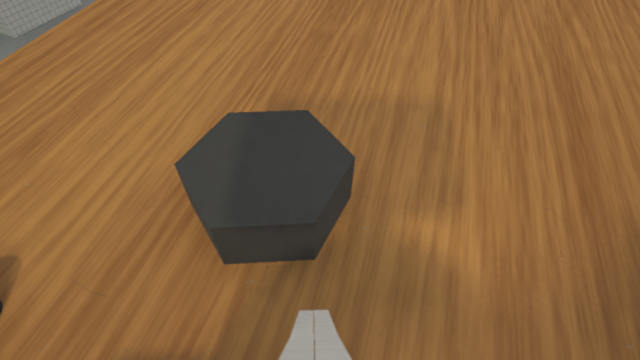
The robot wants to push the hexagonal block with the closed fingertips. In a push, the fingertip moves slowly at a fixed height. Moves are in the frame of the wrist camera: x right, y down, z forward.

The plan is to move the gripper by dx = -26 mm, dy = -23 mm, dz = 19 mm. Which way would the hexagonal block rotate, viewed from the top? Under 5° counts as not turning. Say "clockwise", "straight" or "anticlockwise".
clockwise
